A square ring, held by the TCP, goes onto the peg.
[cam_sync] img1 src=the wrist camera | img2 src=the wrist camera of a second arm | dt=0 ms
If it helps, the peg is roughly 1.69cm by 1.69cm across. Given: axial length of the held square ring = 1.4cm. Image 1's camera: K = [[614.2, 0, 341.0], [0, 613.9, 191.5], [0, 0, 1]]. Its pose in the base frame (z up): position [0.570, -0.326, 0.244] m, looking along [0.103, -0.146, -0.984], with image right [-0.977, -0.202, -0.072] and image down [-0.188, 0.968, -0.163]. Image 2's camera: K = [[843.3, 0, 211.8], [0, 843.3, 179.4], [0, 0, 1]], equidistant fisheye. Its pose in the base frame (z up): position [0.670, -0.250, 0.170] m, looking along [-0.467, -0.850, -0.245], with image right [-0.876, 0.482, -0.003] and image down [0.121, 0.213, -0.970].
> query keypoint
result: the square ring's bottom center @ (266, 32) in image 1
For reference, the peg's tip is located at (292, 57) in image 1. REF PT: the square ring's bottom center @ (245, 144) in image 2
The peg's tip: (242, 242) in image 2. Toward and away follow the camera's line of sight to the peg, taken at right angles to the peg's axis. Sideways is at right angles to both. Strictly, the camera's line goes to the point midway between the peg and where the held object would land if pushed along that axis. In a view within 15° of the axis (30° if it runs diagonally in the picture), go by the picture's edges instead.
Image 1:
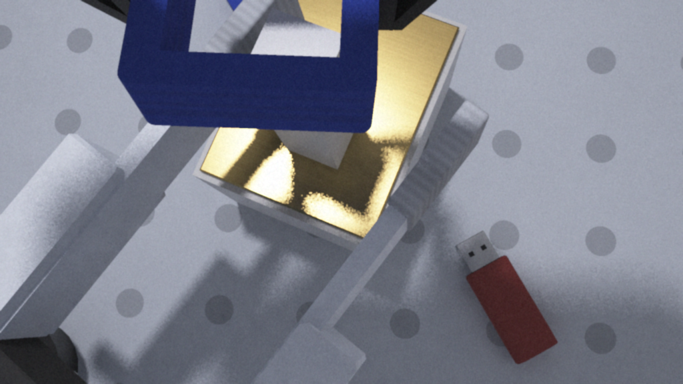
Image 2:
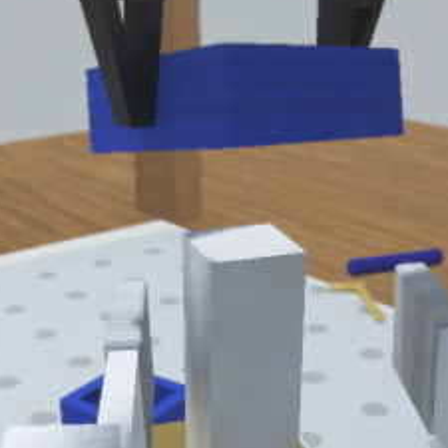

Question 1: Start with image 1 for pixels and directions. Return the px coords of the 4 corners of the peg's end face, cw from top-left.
(272, 7), (345, 35), (313, 108), (239, 79)
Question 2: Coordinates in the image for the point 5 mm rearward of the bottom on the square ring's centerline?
(263, 15)
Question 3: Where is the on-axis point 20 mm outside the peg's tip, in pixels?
(275, 14)
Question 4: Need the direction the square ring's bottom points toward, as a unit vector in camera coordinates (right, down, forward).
[-0.01, 0.34, 0.94]
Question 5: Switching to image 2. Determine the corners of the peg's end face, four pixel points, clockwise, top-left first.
(182, 232), (270, 224), (306, 252), (210, 262)
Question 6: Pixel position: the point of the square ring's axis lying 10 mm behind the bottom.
(241, 83)
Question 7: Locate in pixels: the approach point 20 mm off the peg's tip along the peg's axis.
(242, 129)
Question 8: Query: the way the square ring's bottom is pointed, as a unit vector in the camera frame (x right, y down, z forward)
[0.06, 1.00, 0.06]
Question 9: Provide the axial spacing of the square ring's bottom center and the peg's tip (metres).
0.0181
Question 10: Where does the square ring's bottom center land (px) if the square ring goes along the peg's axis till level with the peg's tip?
(244, 247)
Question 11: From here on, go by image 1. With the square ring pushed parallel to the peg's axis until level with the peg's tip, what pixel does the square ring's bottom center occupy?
(283, 69)
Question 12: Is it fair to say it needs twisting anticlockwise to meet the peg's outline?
No
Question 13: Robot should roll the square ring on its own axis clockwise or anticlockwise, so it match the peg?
clockwise
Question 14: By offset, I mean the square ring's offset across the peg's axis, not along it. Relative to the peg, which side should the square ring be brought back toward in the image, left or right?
Right
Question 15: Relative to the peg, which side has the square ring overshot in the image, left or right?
Left
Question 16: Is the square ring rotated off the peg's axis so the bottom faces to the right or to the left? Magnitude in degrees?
8 degrees left
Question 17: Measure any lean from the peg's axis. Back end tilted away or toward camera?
away
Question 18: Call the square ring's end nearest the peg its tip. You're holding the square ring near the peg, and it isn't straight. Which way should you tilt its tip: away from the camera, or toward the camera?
away
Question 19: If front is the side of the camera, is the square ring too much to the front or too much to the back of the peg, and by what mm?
Too much to the front, 1.7 mm.
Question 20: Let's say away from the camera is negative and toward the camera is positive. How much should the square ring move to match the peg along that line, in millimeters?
-1.7 mm
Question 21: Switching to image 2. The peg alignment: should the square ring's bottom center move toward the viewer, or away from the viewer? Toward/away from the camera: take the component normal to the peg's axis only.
away
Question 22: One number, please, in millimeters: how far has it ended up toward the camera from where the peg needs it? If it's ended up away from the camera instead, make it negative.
+3.1 mm
